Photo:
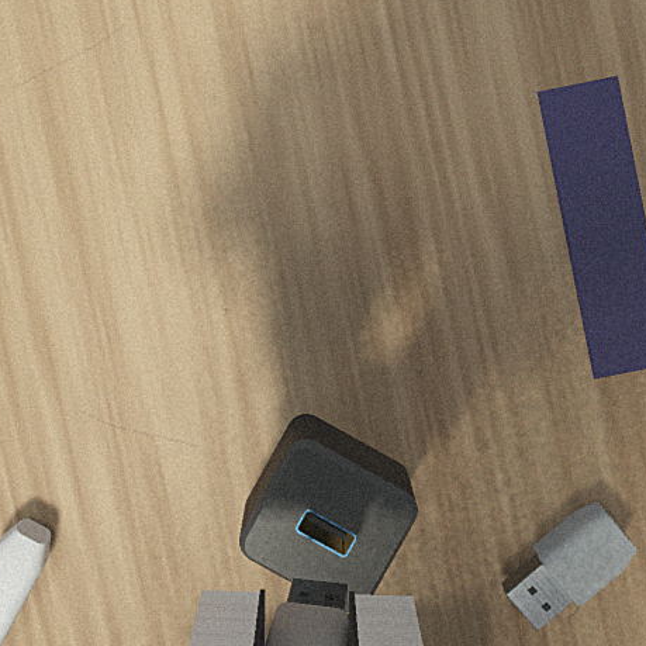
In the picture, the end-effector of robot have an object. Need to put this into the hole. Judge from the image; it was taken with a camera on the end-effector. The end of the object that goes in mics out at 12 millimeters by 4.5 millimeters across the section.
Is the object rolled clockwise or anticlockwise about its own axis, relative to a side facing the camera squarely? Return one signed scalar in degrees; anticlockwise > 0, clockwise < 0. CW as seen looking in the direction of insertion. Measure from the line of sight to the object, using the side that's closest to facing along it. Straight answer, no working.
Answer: 11
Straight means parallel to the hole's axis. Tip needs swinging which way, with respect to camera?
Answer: Toward the camera.
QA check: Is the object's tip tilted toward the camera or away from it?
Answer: The tip is tilted 6° away from the camera.
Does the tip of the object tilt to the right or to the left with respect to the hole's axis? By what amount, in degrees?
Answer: right, 8 deg
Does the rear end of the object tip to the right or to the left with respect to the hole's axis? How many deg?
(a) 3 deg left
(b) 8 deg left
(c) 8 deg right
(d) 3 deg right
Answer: b
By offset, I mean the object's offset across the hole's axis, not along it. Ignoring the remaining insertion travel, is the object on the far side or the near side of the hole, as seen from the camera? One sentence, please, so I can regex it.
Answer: It is on the far side.
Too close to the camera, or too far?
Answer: Too far.
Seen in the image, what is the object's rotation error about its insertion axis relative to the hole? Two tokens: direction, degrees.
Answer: anticlockwise 28
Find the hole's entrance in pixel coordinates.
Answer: [326, 533]
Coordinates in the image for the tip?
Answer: [319, 591]
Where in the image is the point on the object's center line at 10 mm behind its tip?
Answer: [313, 620]
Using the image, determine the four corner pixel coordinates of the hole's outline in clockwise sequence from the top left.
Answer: [307, 510], [355, 536], [344, 556], [296, 529]
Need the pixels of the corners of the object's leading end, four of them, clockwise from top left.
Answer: [292, 577], [347, 583], [347, 605], [292, 598]
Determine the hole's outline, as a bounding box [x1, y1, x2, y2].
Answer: [296, 510, 355, 556]
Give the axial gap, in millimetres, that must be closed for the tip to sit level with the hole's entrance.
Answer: 11 mm
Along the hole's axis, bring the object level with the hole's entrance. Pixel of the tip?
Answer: [319, 558]
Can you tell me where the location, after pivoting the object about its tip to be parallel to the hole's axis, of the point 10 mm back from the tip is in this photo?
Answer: [320, 625]
